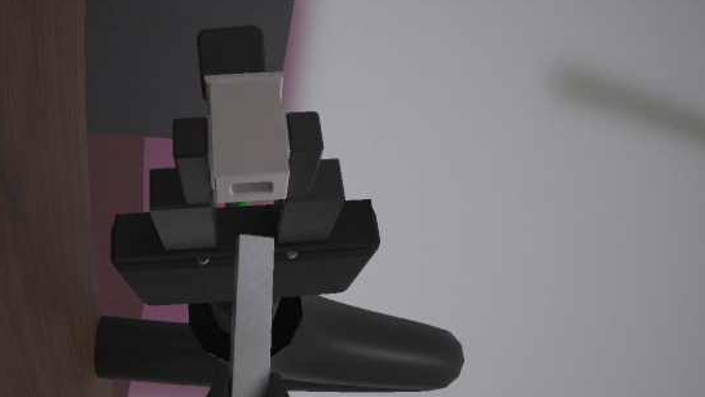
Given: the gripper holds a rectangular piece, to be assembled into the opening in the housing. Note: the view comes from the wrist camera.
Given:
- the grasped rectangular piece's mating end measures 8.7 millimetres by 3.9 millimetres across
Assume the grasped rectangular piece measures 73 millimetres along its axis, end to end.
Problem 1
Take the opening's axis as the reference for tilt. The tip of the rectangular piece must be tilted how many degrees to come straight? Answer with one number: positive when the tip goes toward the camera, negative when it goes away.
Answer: -6.4°

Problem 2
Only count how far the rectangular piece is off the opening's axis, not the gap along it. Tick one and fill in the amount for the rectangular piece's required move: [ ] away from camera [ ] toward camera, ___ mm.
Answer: Toward camera, 2 mm

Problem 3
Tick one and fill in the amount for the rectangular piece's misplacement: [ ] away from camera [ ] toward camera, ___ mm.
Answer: Away from camera, 2 mm

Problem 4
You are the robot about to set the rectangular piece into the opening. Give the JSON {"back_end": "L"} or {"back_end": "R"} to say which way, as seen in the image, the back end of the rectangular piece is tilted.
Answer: {"back_end": "L"}

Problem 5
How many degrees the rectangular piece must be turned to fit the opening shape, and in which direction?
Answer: 11.8° counterclockwise
